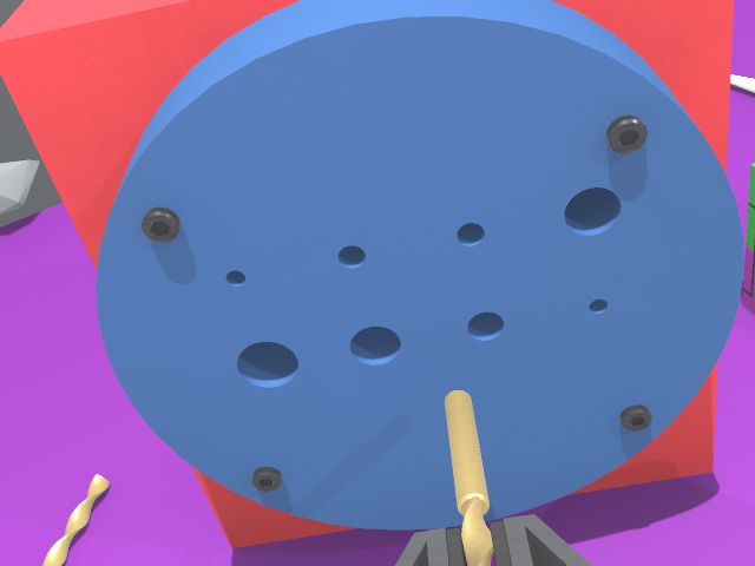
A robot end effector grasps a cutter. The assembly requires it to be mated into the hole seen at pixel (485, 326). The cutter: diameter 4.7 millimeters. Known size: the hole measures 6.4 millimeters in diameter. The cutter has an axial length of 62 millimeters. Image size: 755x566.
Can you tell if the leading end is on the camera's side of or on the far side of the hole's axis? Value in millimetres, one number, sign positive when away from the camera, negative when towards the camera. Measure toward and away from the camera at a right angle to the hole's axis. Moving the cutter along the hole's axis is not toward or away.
+10
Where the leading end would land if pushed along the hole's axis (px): [453, 374]
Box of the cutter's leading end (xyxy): [447, 390, 468, 408]
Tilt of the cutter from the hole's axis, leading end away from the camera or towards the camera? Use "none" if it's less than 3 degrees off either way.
Away
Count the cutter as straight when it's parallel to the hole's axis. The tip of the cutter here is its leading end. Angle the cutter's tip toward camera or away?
toward
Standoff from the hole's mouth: 6 mm
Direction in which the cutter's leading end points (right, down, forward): [0.00, -0.44, 0.90]
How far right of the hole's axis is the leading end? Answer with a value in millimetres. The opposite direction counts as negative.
-7
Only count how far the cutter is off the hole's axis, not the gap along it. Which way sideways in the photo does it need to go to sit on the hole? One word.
right
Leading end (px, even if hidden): [457, 399]
